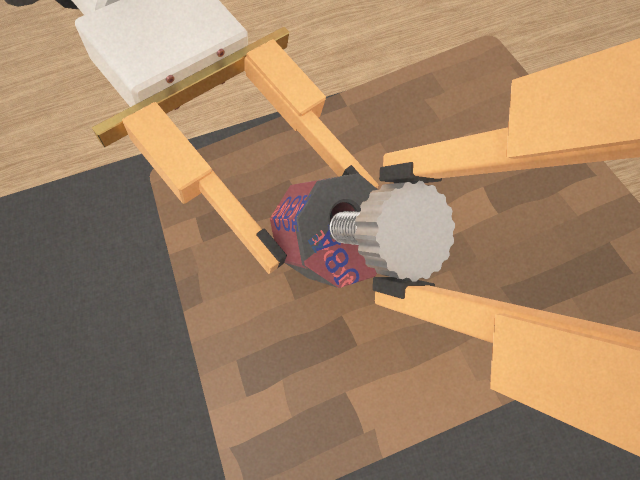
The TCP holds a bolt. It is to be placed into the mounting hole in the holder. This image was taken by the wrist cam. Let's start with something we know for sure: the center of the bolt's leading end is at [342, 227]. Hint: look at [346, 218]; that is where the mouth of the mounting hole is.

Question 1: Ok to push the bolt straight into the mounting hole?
No. Shift the bolt 4.2 mm up in the image and 2.0 mm farther from the camera. Then guide it straight in.
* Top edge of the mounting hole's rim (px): [346, 201]
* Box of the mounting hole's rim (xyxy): [331, 201, 360, 235]
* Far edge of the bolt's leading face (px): [354, 227]
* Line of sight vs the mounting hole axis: 31°
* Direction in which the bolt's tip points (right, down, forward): [-0.45, -0.06, 0.89]

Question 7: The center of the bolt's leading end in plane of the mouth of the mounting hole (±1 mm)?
Yes
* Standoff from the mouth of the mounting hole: 0.2 mm
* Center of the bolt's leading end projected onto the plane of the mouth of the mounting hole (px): [342, 227]
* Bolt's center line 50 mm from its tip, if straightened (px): [406, 230]
